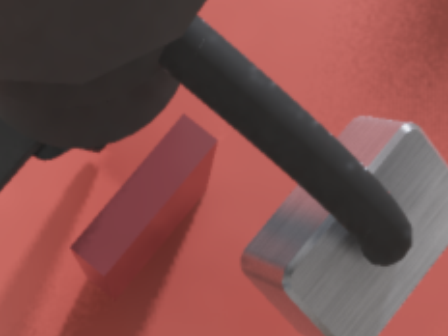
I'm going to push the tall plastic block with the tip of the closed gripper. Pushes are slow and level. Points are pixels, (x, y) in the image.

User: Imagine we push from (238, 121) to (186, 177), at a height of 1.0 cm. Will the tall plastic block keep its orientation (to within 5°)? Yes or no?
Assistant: Yes
